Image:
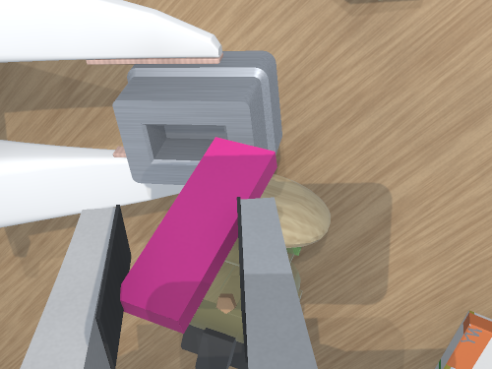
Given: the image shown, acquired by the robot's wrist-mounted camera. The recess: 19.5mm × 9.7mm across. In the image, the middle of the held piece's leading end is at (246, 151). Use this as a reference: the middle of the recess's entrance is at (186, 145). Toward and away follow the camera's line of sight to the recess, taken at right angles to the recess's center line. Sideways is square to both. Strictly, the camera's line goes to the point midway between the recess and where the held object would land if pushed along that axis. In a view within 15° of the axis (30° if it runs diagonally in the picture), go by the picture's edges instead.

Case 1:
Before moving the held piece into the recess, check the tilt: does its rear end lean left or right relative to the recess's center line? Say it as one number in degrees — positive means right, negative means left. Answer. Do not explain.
-5
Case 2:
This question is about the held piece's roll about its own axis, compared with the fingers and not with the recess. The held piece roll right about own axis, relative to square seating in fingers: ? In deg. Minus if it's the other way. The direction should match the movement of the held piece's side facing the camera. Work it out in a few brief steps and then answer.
Across its tip, its midline runs from (217, 144) to (276, 159)
Square in the fingers, that would run from (217, 142) to (276, 161)
So it's rolled about 6° left
Answer: -6
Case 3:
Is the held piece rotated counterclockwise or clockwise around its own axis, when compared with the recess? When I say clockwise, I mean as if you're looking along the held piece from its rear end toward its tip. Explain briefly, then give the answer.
Across its tip, its midline runs from (217, 144) to (276, 159)
Matched to the recess, that would run from (217, 146) to (276, 157)
So it's rolled about 4° clockwise
Answer: Clockwise
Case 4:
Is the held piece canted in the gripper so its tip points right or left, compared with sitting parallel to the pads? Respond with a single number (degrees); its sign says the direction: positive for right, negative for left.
28
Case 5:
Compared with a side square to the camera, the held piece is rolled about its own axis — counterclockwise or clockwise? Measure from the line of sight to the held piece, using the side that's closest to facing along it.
Counterclockwise
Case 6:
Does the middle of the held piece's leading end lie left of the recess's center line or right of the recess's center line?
Right
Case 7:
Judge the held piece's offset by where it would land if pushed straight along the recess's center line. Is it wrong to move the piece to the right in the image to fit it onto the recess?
Yes
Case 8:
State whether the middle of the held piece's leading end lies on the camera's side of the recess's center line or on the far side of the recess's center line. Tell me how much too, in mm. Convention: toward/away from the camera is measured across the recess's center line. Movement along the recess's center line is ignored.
9.3 mm to the camera's side
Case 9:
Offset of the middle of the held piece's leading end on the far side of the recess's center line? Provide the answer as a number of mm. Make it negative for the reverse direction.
-9.3
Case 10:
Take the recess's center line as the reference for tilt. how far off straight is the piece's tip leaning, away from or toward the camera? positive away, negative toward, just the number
-18°
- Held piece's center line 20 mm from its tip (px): (206, 217)
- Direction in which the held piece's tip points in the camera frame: [0.43, -0.78, 0.46]
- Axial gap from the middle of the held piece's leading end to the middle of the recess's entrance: 4.4 mm
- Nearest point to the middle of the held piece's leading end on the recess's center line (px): (181, 155)
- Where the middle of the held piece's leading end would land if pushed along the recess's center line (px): (250, 141)
